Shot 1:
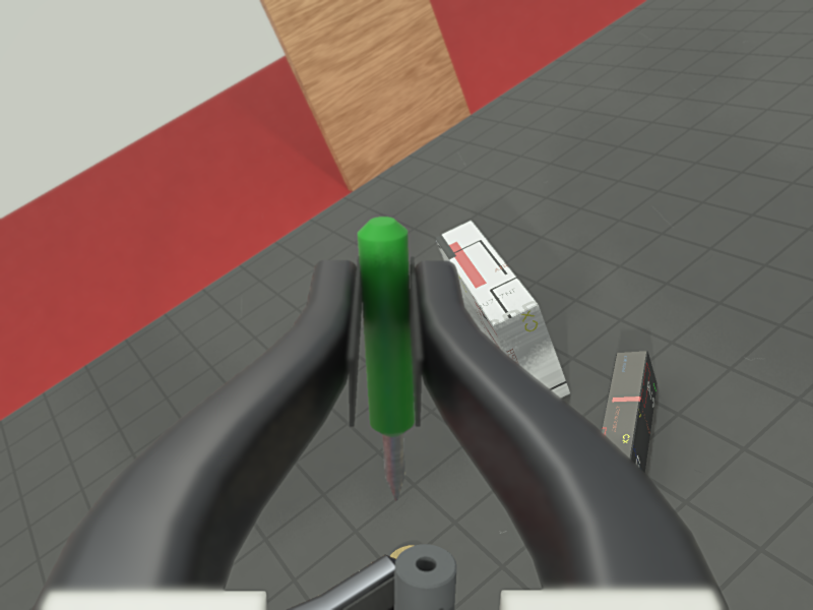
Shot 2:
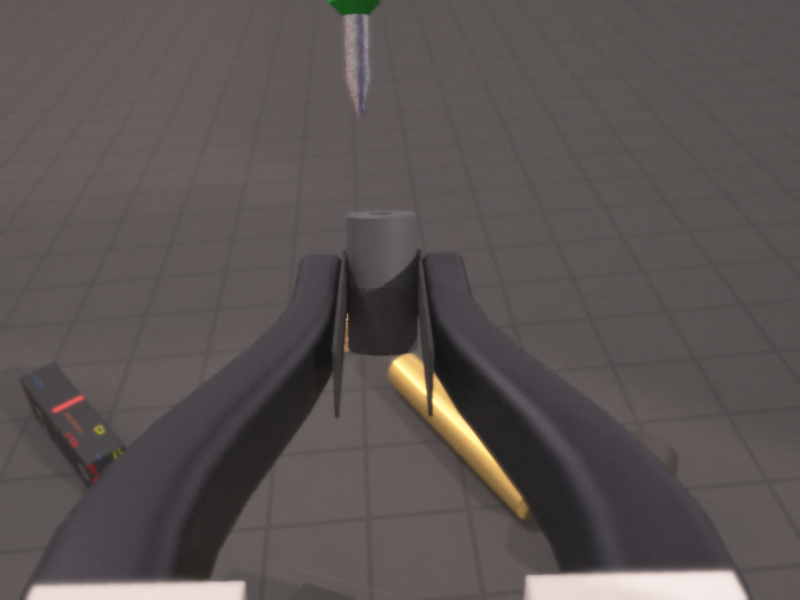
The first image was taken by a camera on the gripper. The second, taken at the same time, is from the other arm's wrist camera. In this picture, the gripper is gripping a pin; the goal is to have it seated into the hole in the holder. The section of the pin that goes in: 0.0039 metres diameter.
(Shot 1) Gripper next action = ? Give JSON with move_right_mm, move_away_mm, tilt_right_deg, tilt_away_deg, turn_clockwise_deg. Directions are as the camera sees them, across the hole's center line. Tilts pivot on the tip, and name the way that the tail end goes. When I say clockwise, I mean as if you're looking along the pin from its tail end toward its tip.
{"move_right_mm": 6.2, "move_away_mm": 0.0, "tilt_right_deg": 3, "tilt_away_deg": 0, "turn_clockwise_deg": 0}
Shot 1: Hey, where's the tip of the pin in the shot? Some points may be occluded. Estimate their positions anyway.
(396, 499)
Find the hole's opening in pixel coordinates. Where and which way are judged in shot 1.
(426, 564)
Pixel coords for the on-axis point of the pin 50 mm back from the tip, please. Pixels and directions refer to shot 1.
(384, 261)
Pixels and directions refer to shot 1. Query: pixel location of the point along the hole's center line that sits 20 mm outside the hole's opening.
(428, 483)
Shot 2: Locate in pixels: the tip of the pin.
(360, 118)
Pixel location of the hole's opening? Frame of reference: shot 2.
(381, 213)
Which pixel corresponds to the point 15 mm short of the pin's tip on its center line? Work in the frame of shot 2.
(355, 22)
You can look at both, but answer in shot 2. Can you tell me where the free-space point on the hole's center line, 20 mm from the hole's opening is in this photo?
(379, 95)
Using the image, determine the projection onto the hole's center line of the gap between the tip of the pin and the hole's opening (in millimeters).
16.0 mm
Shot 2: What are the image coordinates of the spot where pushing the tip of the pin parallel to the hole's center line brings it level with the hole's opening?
(361, 216)
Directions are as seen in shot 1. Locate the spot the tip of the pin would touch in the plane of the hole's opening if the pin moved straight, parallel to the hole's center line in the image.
(395, 563)
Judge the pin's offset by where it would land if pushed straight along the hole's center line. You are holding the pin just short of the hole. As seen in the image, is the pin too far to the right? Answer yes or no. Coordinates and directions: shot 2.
No
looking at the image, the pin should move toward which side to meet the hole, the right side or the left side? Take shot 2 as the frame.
the right side
